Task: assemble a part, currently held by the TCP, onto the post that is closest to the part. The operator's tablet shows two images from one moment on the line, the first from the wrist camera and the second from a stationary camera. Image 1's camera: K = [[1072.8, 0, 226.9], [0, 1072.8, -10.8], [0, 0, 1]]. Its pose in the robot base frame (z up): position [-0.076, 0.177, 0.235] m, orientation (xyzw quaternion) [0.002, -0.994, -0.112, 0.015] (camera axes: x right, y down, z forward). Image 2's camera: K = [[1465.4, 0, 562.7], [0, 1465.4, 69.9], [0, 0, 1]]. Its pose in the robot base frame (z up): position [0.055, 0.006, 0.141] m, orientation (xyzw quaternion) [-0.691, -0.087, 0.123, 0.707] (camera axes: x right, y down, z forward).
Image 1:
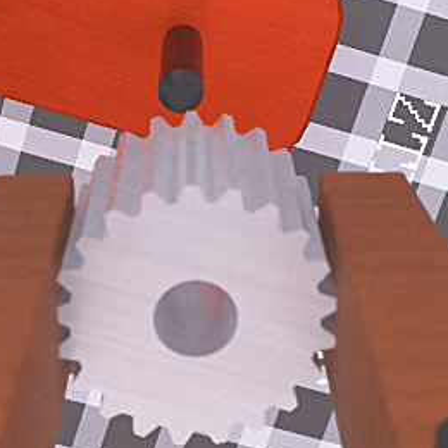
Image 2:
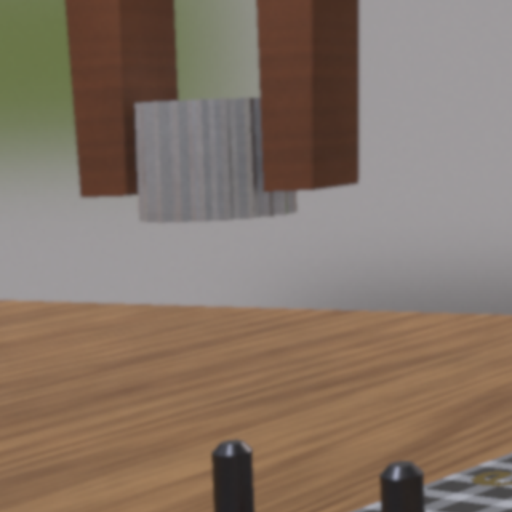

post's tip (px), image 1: (180, 94)
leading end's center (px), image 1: (195, 224)
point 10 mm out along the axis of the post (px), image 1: (179, 118)
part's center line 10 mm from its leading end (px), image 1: (195, 268)
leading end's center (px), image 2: (219, 216)
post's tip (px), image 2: (231, 442)
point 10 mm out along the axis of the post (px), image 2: (229, 382)
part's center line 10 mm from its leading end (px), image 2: (216, 157)
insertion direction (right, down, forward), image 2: [0.05, 1.00, -0.03]
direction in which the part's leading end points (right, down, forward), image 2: [0.05, 1.00, -0.03]
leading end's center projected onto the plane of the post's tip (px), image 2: (227, 438)
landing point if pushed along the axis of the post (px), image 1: (195, 110)
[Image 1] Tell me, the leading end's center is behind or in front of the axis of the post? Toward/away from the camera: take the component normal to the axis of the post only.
behind
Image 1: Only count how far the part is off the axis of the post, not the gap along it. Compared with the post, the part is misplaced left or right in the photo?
Right
